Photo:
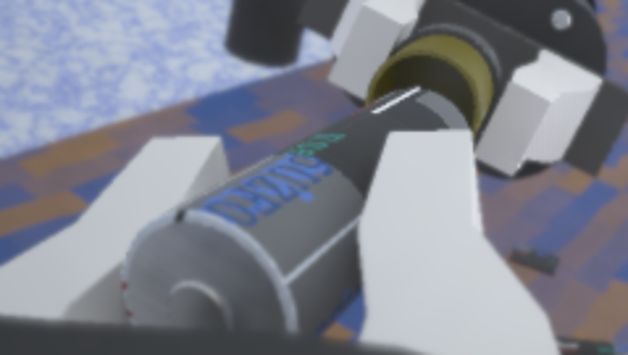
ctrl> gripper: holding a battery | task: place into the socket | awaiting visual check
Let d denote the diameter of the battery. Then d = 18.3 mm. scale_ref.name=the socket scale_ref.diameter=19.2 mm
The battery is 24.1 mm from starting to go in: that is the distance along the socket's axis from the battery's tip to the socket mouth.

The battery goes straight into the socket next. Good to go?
Not yet. Swing the battery's rear end 7.2 deg right, pivoting on its tip. Move the battery 3 mm left and 1 mm up in the image. Then slide it straight in.
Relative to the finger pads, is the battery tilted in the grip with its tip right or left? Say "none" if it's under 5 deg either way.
right
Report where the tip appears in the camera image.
(416, 146)
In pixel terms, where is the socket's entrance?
(422, 107)
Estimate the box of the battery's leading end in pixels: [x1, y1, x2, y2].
[362, 88, 474, 202]
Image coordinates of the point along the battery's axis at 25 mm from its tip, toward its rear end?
(359, 189)
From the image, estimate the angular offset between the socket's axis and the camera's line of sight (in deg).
14.8 deg
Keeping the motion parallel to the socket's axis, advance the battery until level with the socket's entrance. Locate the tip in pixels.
(440, 115)
